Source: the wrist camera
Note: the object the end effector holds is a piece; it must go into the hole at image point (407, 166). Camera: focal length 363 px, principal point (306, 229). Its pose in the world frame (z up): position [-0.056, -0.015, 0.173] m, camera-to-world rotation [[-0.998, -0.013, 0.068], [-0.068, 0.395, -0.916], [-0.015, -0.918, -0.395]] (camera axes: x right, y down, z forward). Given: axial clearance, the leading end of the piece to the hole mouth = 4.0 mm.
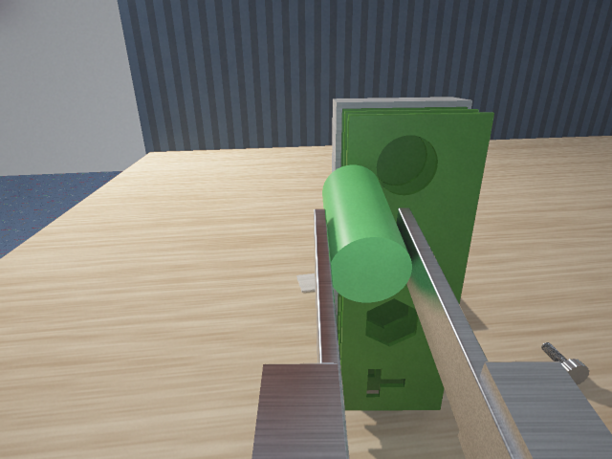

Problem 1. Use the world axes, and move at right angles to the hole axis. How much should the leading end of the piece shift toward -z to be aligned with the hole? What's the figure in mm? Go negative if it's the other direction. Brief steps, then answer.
Move to the right ≈ 25.2 mm, along [-1.00, -0.06, -0.01]
Move toward the bottom of the picture ≈ -11.1 mm, along [0.01, 0.00, -1.00]
z: 25.2 × -0.01 + -11.1 × -1.0 = 10.8 mm
So: -10.8
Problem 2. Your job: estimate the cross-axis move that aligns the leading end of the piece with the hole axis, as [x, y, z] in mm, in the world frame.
[-25.3, -1.6, 10.7]
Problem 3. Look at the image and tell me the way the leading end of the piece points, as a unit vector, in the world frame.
[0.06, -0.99, 0.14]
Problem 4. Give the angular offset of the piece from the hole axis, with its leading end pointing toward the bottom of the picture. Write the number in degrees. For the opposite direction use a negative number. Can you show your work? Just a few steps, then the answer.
Leading end at (351, 192)
50 mm back along its center line: (366, 256)
If it were straight, that would be at (368, 238)
The difference has a component of 19.5 px toward the bottom of the picture
At about 2.7 px/mm, that's 19.5 / 2.7 = 7.2 mm
Its rear end leans asin(7.2 / 50) = 8° that way, so its leading end points toward the top of the picture
So: -8
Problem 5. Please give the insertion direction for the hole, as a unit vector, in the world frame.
[0.06, -1.00, 0.00]
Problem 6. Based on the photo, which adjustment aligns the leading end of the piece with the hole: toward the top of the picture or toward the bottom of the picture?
Up
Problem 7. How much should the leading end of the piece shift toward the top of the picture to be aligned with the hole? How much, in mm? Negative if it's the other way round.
+11.1
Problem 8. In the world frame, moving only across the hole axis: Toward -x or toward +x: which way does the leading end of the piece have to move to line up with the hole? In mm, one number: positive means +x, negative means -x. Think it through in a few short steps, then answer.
Move to the right ≈ 25.2 mm, along [-1.00, -0.06, -0.01]
Move toward the bottom of the picture ≈ -11.1 mm, along [0.01, 0.00, -1.00]
x: 25.2 × -1.0 + -11.1 × 0.01 = -25.3 mm
So: -25.3
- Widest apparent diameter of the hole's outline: 64 px
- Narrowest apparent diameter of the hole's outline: 57 px
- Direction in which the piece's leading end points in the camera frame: [0.00, -0.52, 0.85]
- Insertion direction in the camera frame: [0.00, -0.40, 0.92]
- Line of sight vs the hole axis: 20°
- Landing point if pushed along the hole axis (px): (350, 189)
